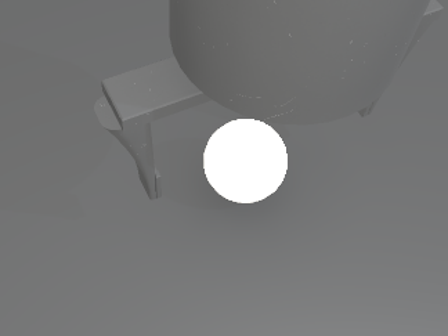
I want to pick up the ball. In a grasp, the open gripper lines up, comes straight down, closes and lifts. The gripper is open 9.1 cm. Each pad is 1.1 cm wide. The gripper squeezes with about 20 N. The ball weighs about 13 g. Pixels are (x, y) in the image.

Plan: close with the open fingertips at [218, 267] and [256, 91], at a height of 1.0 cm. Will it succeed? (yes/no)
yes
